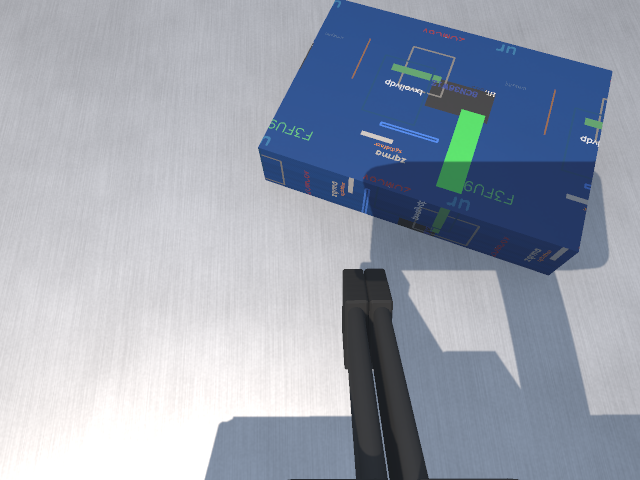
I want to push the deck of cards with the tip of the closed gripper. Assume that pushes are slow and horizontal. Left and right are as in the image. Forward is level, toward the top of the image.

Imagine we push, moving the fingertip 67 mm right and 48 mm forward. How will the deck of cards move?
It slides, and turns counterclockwise by about 35° (seen from above).
